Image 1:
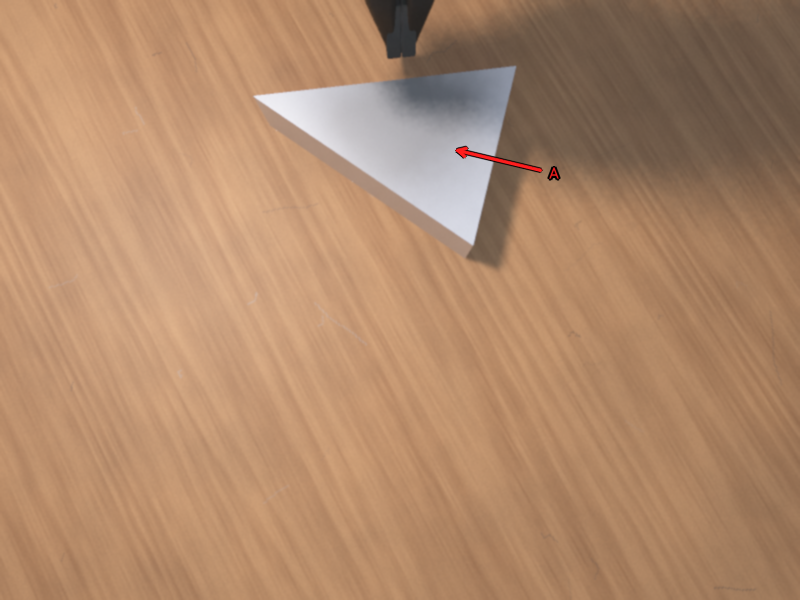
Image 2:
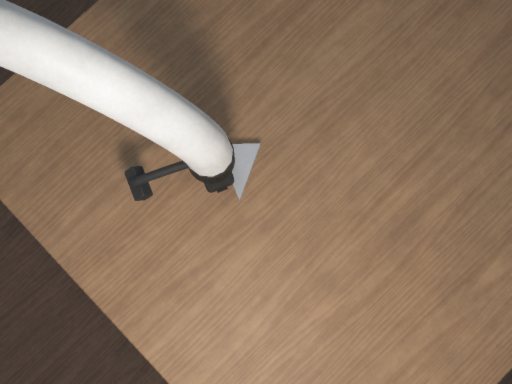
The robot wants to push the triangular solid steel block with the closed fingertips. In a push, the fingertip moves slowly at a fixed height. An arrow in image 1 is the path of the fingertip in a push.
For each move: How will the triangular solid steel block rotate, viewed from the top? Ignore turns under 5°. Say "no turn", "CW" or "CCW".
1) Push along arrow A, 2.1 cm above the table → no turn
